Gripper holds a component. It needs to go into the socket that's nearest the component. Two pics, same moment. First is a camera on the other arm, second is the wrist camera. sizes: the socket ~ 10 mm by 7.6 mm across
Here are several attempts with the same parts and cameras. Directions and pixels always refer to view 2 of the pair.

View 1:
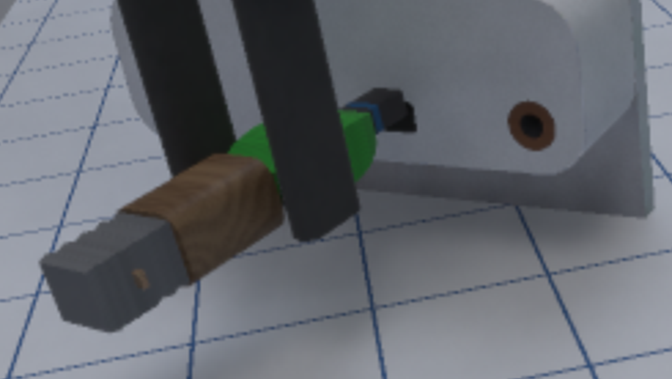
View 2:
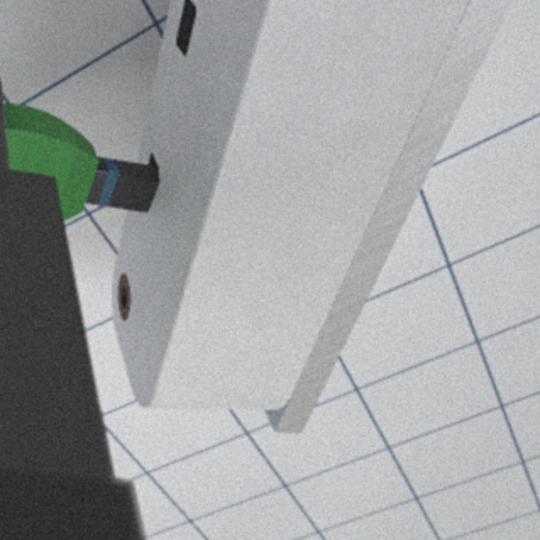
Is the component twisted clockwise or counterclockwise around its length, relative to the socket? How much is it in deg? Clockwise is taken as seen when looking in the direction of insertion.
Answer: 3 degrees counterclockwise
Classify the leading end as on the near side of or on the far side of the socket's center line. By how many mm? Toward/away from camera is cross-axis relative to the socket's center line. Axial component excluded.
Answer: 3.6 mm to the near side
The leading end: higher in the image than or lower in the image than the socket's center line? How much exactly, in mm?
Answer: 2.3 mm lower
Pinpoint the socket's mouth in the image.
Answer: [151, 178]
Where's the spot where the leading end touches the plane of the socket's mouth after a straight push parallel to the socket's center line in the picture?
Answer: [156, 189]

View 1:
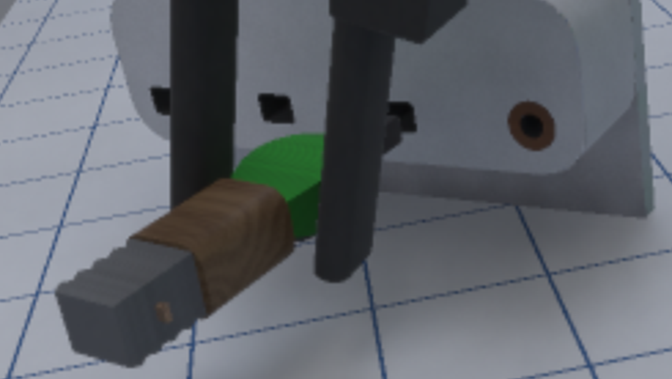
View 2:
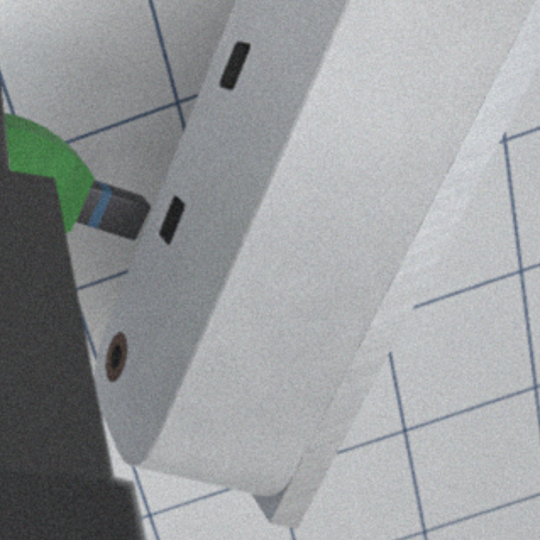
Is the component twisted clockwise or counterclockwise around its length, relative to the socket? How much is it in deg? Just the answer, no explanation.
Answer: 3 degrees clockwise
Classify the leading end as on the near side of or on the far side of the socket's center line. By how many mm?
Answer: 0.2 mm to the near side
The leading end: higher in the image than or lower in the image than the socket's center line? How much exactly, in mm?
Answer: 1.6 mm lower
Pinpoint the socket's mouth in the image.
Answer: [171, 219]
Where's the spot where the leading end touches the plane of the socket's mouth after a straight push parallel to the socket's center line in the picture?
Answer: [170, 227]

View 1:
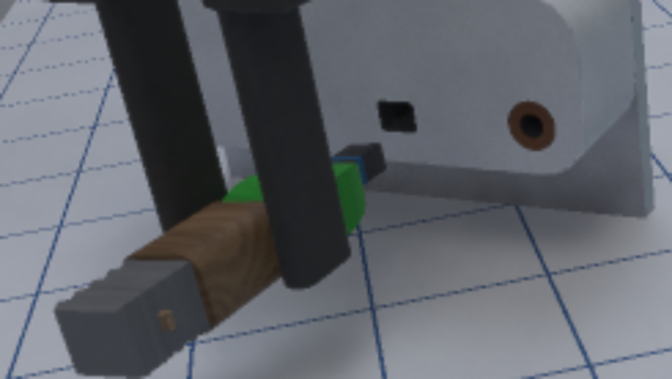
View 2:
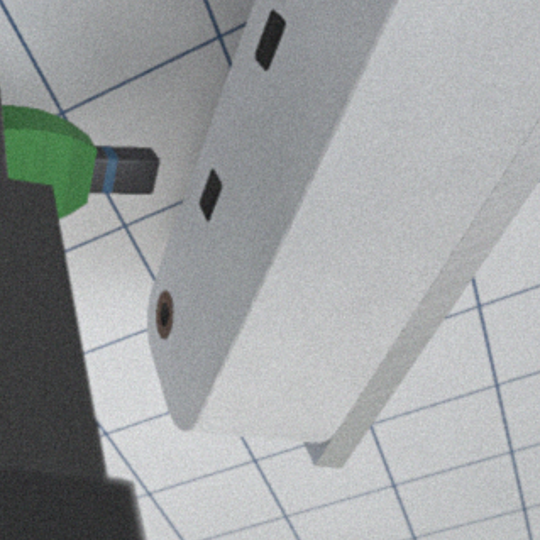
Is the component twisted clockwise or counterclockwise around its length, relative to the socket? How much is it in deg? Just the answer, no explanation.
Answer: 5 degrees counterclockwise
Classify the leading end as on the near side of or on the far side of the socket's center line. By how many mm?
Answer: 3.4 mm to the far side
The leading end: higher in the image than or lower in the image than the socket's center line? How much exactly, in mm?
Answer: 3.8 mm higher
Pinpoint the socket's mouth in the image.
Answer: [210, 195]
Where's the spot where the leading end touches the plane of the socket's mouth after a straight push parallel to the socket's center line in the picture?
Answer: [205, 176]
